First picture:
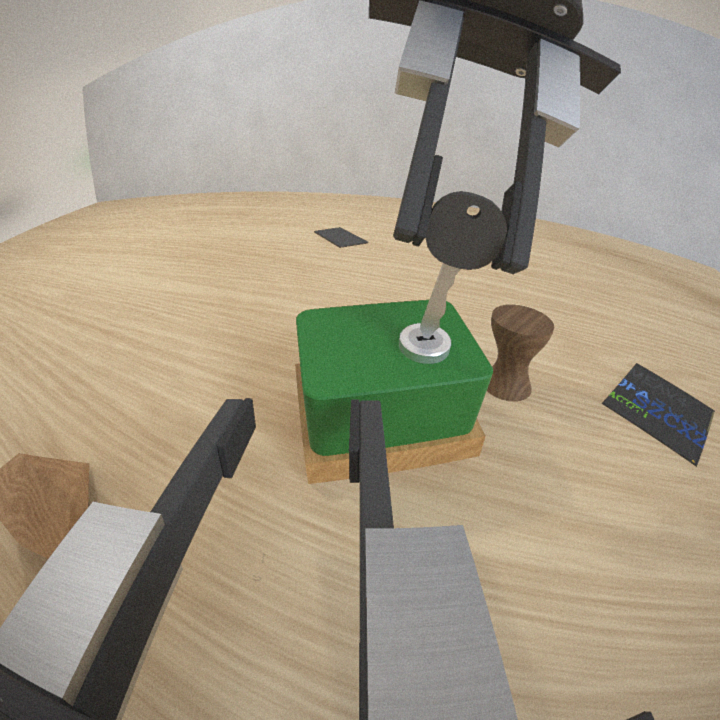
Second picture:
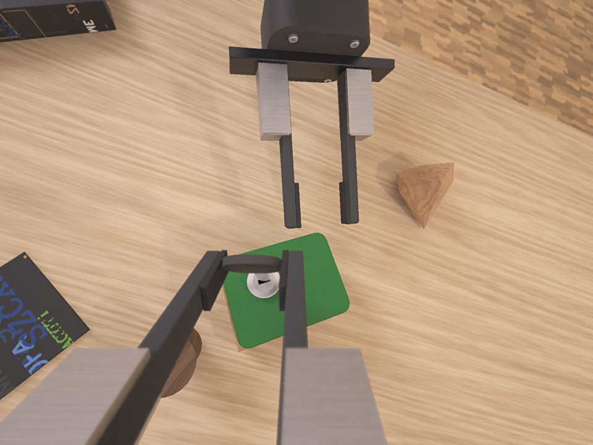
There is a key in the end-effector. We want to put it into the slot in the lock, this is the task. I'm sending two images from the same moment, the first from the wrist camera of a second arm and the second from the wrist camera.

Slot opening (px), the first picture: (425,338)
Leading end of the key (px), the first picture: (426,336)
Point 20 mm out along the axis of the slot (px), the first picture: (433,288)
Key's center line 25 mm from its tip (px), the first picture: (450,273)
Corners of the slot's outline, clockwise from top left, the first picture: (415,336), (433,335), (435,339), (417,341)
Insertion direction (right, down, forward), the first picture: [-0.02, 0.75, 0.66]
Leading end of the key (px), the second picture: (264,278)
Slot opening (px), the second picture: (264,280)
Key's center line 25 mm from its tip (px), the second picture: (258,270)
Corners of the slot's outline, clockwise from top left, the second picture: (257,280), (269,276), (270,281), (258,284)
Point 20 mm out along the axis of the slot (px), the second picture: (266,274)
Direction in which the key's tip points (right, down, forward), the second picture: [0.00, 0.34, 0.94]
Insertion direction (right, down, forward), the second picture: [-0.17, 0.33, 0.93]
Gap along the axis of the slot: 1.5 mm
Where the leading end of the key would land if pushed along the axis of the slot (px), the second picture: (264,279)
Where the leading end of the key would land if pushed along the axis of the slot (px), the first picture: (425,339)
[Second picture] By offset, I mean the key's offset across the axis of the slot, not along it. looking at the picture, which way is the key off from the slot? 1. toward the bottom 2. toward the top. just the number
2
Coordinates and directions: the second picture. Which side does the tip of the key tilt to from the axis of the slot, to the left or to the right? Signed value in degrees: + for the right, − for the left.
10
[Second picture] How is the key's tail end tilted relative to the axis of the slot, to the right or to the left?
Left
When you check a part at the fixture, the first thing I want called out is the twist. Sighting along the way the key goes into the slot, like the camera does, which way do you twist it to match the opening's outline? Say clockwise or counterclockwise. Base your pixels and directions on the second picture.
counterclockwise
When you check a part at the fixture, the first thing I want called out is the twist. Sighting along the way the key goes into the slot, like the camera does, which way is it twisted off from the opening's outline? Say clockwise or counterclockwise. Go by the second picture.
clockwise
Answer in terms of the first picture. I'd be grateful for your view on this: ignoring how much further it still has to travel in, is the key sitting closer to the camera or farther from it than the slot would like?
closer
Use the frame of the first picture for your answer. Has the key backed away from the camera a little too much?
No
